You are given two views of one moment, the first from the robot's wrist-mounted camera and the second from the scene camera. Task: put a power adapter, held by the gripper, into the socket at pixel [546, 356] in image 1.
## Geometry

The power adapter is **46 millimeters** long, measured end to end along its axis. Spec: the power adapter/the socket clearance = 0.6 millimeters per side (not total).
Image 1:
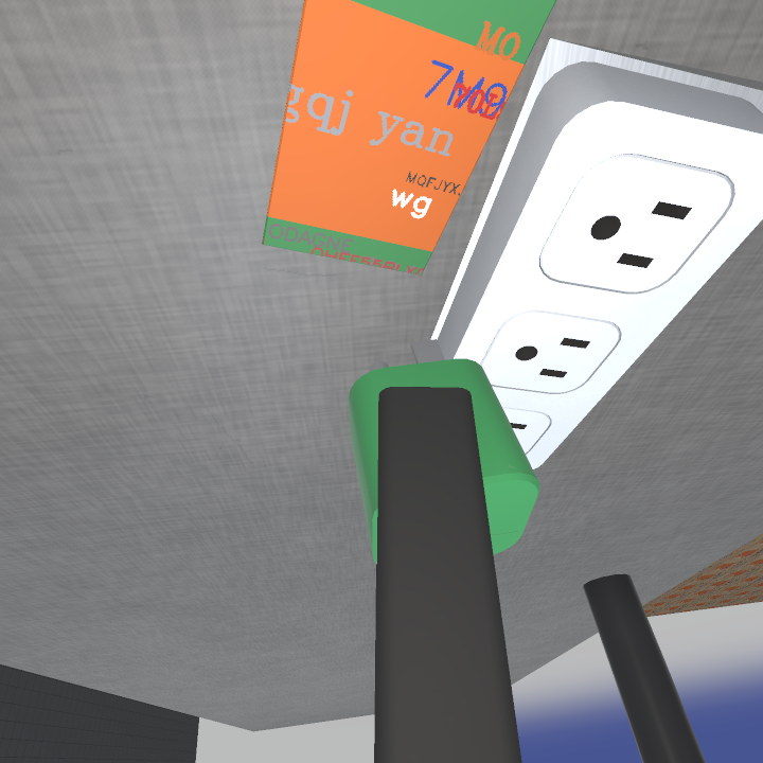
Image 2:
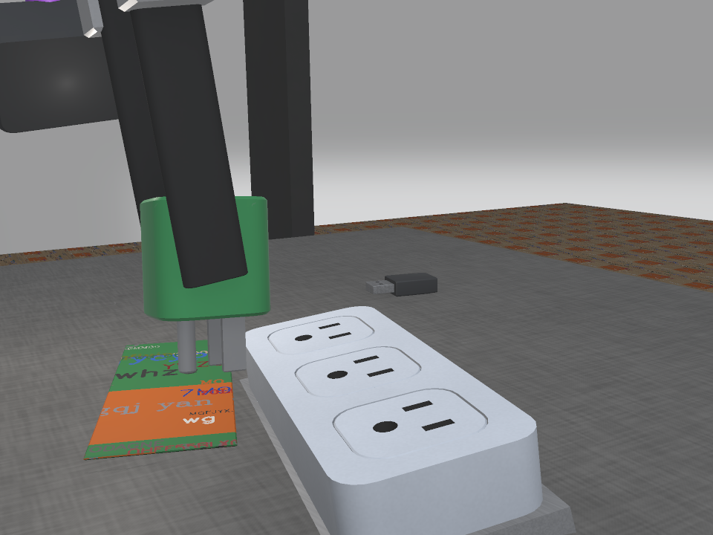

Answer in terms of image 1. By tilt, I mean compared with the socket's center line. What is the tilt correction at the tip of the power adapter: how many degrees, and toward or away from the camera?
4° toward the camera
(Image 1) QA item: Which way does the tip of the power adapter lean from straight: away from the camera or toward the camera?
The tip leans 4° away from the camera.
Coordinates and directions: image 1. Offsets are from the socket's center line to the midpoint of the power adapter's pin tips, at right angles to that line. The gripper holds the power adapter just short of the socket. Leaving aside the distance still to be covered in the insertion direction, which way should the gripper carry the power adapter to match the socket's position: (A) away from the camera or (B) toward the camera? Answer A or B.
A
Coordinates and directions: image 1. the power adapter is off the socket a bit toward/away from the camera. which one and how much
toward, 18.0 mm
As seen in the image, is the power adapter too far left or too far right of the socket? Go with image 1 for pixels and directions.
Too far left
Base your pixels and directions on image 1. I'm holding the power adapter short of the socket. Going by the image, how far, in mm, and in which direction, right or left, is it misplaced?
37.1 mm, left
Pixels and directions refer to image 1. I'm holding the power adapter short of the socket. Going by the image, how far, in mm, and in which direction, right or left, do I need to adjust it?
37.1 mm, right
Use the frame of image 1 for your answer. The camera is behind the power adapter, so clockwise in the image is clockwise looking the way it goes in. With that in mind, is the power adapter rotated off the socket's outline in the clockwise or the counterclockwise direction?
It's rotated off in the counterclockwise direction.
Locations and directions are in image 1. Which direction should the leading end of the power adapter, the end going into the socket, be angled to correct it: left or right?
right
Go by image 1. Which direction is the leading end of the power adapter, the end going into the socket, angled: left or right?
left
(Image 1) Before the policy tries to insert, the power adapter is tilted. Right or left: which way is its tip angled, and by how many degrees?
Left, 12 degrees
